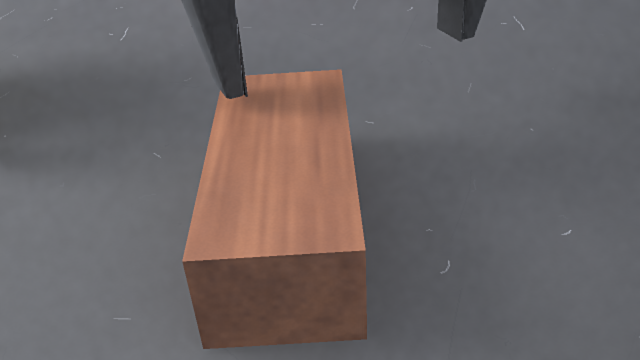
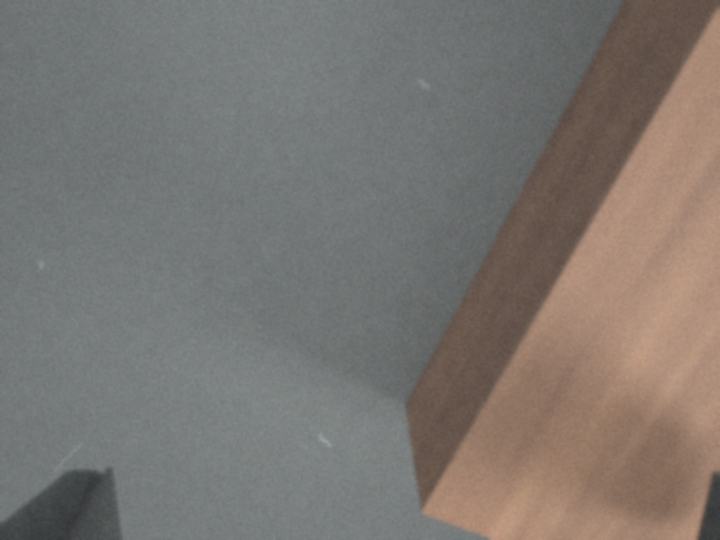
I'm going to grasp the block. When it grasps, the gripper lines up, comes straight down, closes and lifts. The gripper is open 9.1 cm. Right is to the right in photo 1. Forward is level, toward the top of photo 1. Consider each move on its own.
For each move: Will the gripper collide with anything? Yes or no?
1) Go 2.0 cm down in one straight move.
Yes
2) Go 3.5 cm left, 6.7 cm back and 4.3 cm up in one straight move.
No
